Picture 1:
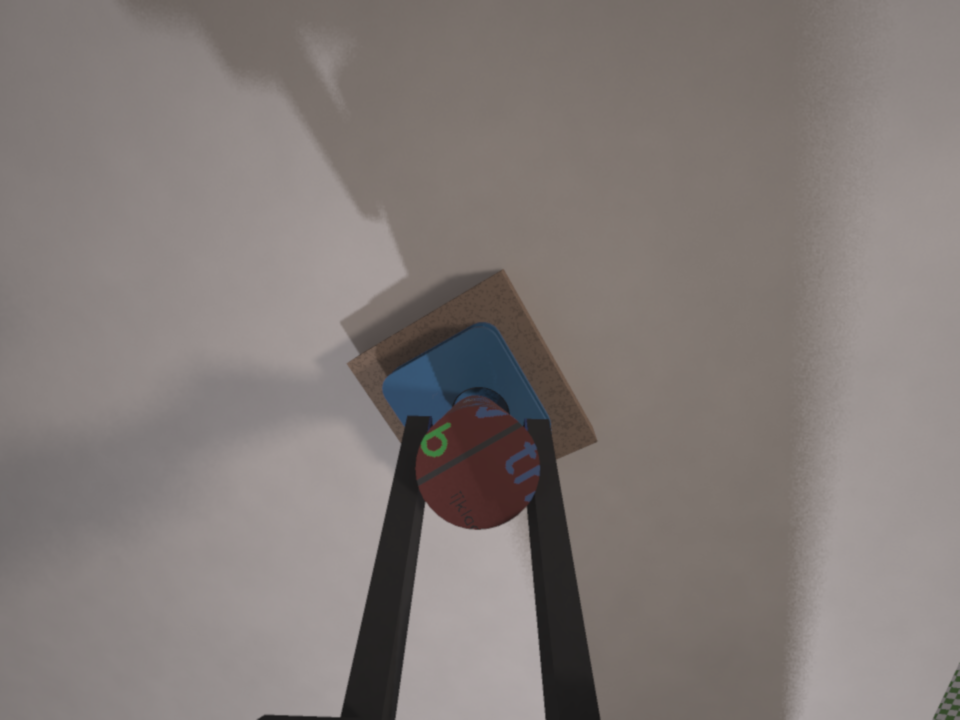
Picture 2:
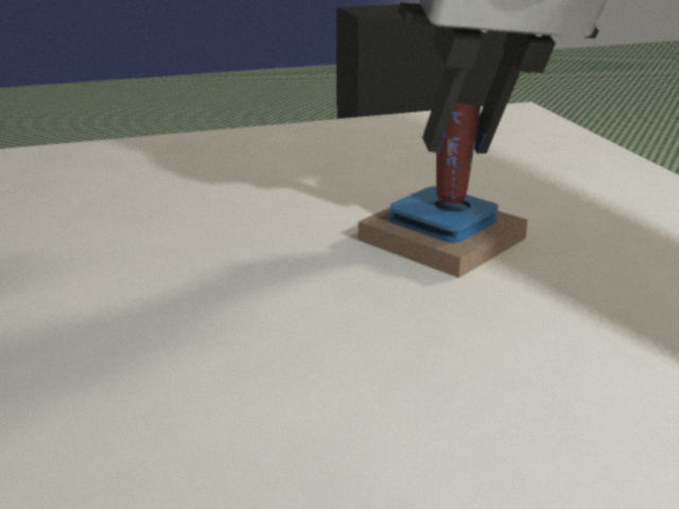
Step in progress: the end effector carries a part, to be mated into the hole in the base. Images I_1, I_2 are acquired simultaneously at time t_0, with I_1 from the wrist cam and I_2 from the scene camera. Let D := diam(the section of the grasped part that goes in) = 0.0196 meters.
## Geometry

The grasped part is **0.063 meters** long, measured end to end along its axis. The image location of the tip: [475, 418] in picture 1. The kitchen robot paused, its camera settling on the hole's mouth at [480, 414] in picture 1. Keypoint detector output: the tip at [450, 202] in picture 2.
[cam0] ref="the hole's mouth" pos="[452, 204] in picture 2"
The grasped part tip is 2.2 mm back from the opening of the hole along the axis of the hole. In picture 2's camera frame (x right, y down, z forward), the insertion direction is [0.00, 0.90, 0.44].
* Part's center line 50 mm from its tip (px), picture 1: [477, 453]
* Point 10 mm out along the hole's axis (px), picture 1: [477, 426]
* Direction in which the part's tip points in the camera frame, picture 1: [-0.01, -0.02, 1.00]
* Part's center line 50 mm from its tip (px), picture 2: [456, 125]
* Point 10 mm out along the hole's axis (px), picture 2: [453, 190]
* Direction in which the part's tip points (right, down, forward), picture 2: [-0.06, 0.99, 0.15]
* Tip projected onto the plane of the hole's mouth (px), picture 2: [450, 205]
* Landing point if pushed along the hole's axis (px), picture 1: [476, 416]
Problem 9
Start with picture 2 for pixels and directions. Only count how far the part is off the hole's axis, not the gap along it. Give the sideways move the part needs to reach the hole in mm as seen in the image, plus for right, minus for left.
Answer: +1.2 mm
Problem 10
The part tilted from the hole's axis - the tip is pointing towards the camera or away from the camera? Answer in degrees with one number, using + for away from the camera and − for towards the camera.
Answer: -18
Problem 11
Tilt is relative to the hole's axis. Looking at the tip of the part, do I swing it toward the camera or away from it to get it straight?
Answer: Away
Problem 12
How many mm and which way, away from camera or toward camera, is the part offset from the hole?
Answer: 1.4 mm toward the camera.
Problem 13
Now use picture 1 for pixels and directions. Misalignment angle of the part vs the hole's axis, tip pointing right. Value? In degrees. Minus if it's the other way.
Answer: -4
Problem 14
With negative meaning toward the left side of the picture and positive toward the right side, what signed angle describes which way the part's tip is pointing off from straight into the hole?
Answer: -4°
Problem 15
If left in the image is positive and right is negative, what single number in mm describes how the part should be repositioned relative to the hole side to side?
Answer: -1.4 mm
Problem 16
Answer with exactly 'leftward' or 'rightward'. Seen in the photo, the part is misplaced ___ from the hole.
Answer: leftward
